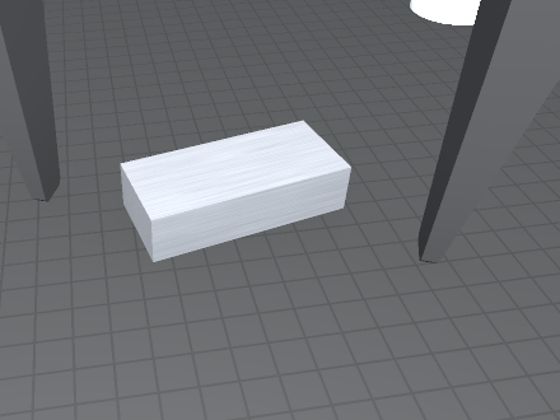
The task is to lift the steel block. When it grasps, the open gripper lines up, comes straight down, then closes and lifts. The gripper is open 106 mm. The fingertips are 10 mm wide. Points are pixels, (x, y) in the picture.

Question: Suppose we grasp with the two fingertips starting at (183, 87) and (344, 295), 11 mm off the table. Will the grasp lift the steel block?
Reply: Yes
